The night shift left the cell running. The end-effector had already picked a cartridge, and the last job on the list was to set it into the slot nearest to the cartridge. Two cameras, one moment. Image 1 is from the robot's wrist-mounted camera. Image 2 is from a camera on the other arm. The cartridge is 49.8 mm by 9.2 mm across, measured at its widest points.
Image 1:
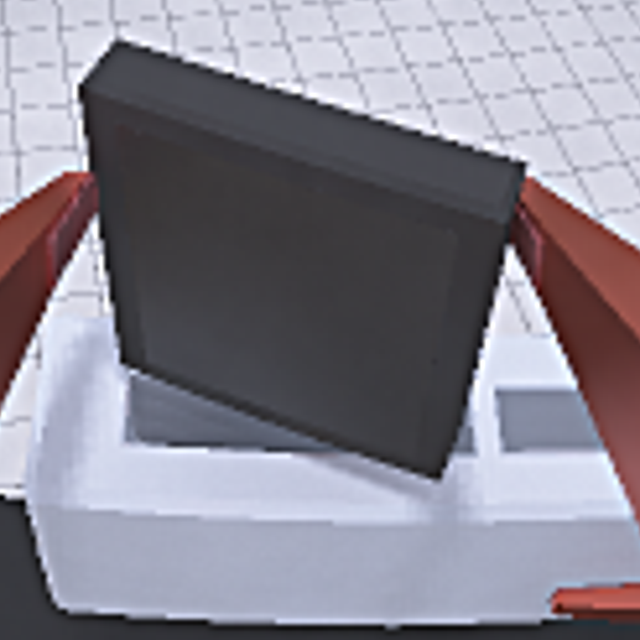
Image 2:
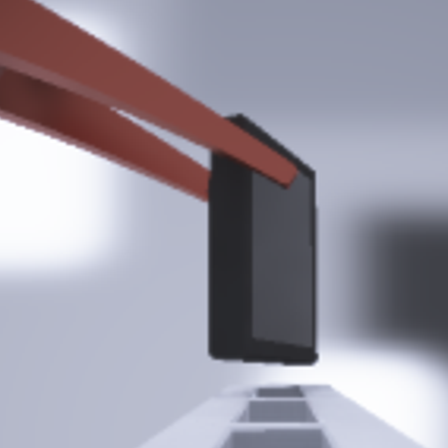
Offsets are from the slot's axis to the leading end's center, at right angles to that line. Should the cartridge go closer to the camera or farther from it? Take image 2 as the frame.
Closer
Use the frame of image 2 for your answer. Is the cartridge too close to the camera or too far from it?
Too far
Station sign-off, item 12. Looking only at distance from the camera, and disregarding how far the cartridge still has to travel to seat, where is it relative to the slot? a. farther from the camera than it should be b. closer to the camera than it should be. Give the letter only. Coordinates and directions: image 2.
a
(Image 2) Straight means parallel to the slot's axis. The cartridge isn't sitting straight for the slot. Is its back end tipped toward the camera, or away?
Away
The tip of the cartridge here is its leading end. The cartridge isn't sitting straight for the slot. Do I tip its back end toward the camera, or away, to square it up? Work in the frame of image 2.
Toward
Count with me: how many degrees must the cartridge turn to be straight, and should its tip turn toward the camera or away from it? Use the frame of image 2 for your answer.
3 degrees, away from the camera.
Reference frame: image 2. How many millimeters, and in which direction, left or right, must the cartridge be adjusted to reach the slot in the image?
2.2 mm, right
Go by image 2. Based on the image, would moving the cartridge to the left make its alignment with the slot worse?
Yes
